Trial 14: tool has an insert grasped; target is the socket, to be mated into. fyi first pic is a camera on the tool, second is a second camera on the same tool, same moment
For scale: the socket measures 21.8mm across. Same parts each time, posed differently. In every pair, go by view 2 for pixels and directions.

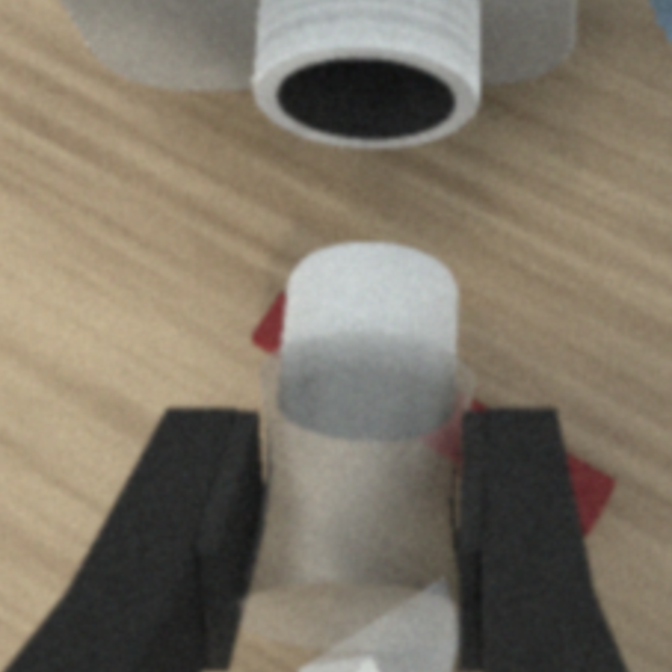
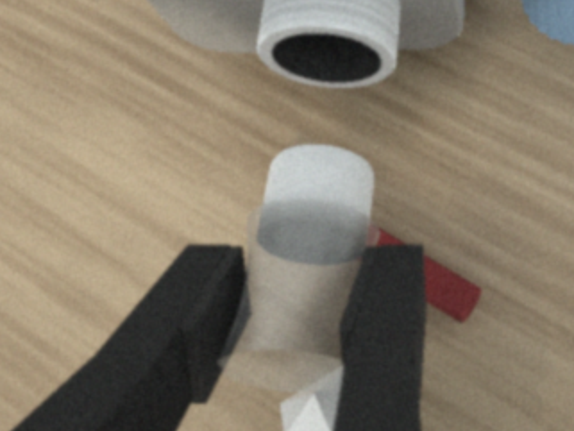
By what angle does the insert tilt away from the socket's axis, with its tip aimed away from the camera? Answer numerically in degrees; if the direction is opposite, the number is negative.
8

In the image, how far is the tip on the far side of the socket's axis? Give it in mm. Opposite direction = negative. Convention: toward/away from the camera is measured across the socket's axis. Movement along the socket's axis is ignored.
-1.0

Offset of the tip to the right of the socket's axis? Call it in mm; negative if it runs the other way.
1.7

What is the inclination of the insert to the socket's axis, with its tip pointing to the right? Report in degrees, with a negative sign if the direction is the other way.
2
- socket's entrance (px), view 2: x=327, y=59
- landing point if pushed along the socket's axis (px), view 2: x=336, y=58

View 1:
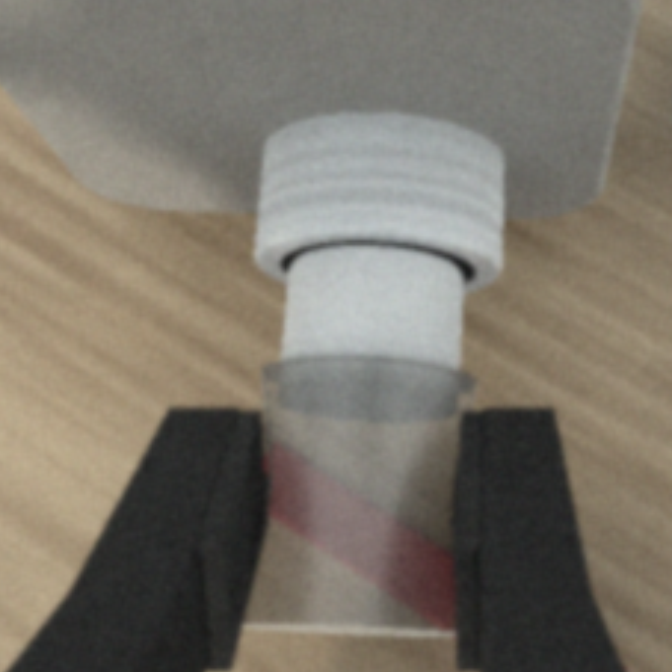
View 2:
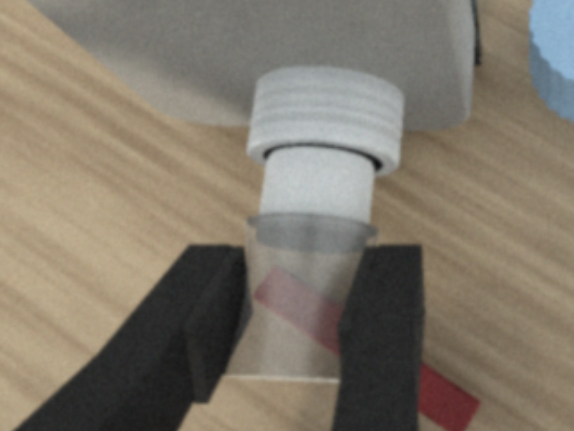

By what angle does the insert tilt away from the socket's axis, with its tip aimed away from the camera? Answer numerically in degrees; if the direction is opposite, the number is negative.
0

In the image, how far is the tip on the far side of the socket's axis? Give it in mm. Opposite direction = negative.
-1.3

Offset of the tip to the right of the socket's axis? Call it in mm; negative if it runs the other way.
-0.3

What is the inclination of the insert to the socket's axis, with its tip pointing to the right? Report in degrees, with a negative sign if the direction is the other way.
0
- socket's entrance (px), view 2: x=323, y=161
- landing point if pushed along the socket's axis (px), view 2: x=322, y=159

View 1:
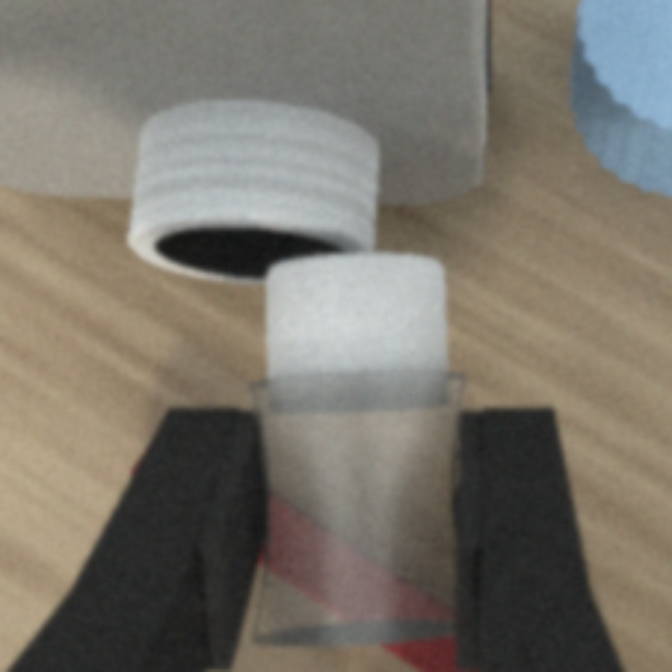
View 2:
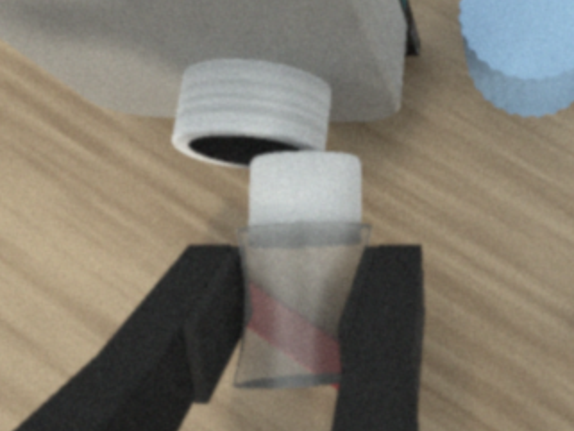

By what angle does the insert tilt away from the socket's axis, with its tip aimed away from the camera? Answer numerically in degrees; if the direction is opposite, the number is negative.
-6

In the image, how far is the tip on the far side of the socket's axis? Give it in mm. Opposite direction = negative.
-9.4

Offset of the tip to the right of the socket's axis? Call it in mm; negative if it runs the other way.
10.1

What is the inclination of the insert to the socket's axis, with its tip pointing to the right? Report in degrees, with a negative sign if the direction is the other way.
-6
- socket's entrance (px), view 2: x=249, y=151
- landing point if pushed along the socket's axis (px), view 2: x=308, y=144

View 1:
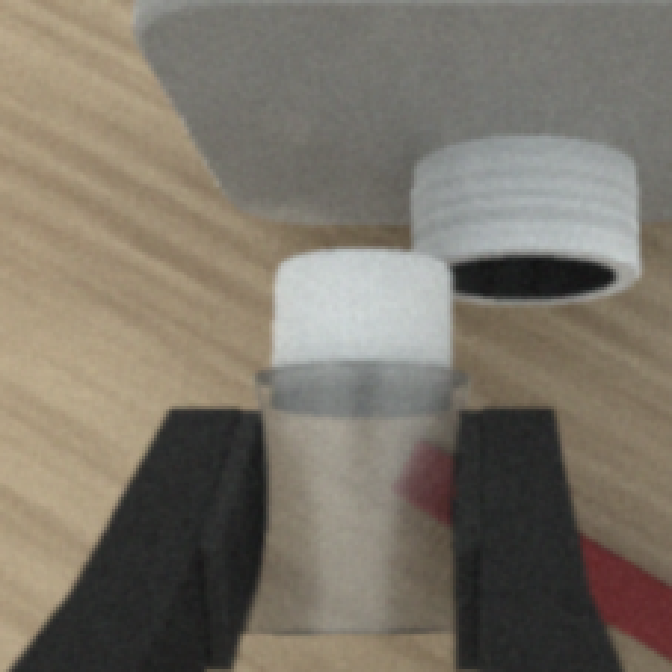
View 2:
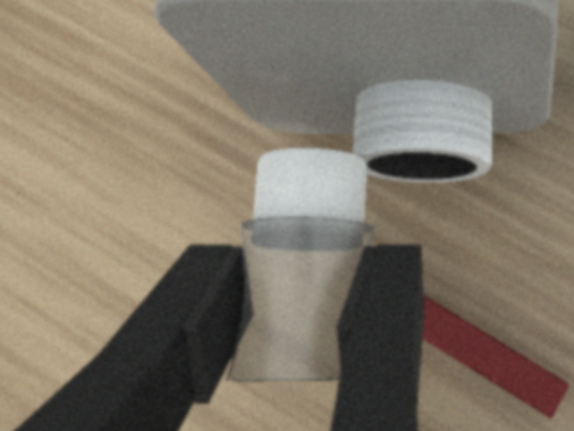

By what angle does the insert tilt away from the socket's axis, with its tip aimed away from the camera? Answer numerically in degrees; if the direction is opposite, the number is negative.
-2

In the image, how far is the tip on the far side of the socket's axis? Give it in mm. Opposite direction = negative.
-10.8

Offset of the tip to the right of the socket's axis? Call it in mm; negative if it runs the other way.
-20.4

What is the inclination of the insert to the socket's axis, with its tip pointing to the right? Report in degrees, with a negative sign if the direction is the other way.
-1
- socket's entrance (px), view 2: x=422, y=166
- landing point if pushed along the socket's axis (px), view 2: x=314, y=147
